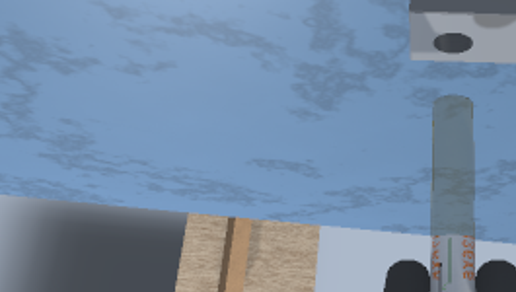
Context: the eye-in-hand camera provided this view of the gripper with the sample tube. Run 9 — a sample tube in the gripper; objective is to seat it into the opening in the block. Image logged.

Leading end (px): (453,102)
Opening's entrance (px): (453,43)
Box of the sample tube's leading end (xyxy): [435, 94, 471, 109]
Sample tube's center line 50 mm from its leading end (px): (452,250)
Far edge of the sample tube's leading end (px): (453,109)
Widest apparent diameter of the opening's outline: 40 px
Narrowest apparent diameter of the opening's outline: 21 px
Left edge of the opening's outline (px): (433,43)
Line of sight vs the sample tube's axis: 65°
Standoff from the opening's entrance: 23 mm
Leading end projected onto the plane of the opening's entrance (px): (453,43)
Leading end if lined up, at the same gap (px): (453,101)
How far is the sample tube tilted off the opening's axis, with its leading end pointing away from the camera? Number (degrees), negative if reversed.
0
